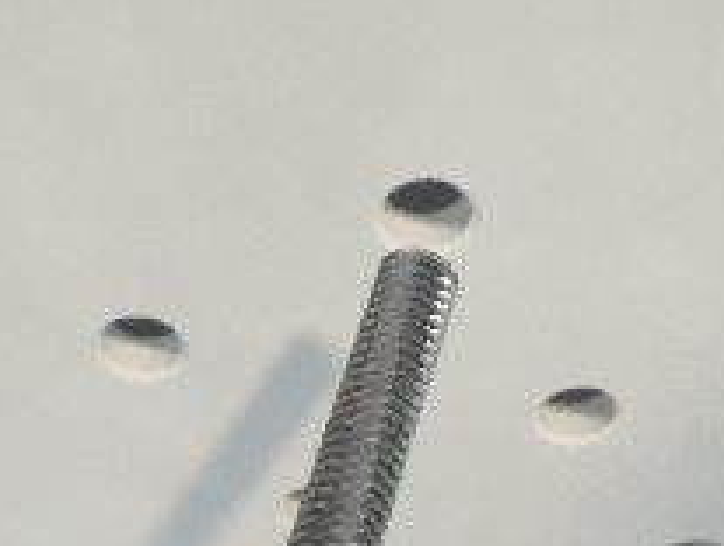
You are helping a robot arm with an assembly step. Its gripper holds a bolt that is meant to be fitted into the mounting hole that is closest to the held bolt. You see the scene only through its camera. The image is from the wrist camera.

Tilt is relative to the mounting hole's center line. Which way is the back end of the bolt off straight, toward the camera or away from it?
Away from the camera, by 3°.
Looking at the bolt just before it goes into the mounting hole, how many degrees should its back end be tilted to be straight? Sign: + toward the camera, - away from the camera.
+3°
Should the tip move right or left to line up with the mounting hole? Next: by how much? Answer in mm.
1 mm right
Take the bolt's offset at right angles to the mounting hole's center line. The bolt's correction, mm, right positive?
1 mm
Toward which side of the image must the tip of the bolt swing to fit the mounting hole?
Left
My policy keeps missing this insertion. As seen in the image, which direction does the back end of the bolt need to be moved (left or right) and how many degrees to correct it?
Right, 15 degrees
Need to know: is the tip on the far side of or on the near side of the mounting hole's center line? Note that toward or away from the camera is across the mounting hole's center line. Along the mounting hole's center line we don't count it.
Near side
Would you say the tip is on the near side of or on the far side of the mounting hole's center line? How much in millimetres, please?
5 mm to the near side
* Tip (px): (420, 273)
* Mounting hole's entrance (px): (426, 220)
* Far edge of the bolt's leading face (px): (421, 300)
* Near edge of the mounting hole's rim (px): (424, 185)
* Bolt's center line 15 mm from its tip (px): (380, 398)
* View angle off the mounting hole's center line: 43 degrees
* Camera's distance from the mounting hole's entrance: 15.0 cm
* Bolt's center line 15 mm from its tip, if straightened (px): (424, 394)
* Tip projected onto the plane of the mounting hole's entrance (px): (416, 180)
